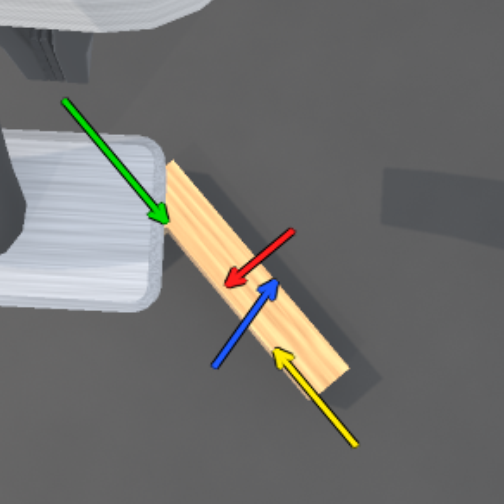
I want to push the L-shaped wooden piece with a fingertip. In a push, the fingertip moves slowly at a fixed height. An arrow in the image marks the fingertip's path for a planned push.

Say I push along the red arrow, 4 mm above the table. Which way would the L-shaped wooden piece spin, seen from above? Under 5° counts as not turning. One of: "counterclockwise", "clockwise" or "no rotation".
clockwise
